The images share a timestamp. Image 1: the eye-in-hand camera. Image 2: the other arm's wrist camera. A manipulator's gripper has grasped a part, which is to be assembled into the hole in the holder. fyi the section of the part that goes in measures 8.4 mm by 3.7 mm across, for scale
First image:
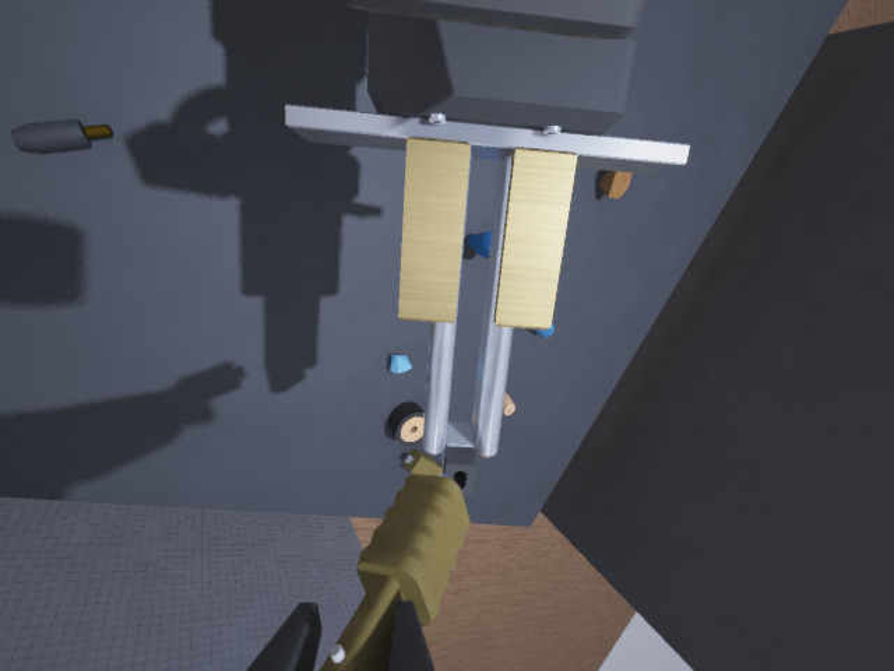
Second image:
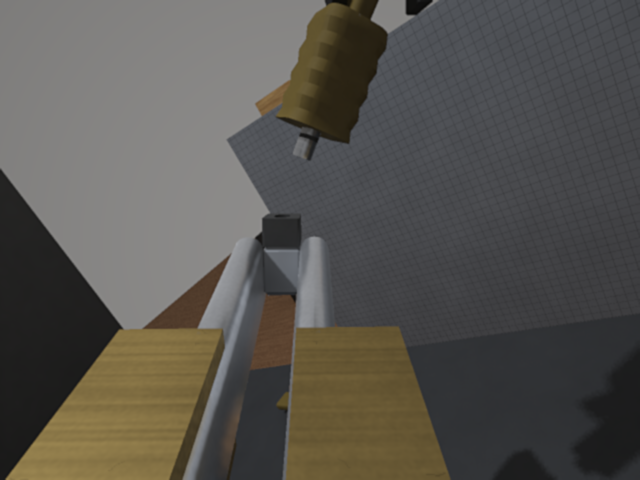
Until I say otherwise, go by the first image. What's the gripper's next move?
Tilt the part's rear end 21 deg right and 4 deg away from the camera, pivoting on its tip. Twist it 21 deg clockwise, as seen from its rear end. Shift the part 4.5 mm right and 18.5 mm away from the camera. Then slide it straight in.
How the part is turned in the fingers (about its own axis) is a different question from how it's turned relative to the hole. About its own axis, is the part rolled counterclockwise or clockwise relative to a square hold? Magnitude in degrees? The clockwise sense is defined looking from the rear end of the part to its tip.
15 deg counterclockwise
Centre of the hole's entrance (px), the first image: (459, 480)
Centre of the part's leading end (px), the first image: (446, 483)
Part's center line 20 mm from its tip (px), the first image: (419, 539)
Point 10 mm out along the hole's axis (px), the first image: (461, 503)
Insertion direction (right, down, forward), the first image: [-0.02, -0.48, 0.88]
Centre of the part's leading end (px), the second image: (301, 157)
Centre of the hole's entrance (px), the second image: (282, 215)
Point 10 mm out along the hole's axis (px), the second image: (281, 183)
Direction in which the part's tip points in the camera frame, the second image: [-0.36, 0.92, 0.17]
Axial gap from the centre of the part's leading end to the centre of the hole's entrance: 17.2 mm
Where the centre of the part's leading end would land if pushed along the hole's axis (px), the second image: (302, 222)
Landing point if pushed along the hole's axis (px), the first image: (445, 443)
